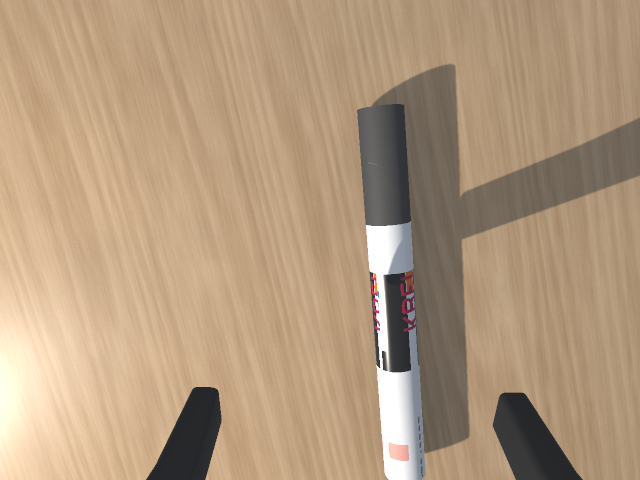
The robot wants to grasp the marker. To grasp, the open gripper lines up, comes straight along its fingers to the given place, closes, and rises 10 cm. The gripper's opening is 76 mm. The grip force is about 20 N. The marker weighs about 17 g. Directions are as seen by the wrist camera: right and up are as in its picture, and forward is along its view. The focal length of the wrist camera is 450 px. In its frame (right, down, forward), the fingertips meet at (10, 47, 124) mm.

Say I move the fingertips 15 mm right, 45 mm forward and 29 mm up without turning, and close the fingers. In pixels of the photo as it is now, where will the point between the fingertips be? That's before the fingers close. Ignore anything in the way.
(388, 287)

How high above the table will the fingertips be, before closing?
6 mm

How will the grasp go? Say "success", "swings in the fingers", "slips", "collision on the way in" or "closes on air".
success

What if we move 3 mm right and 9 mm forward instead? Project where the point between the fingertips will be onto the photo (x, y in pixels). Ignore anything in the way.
(364, 395)

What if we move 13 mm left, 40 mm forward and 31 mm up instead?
(314, 282)
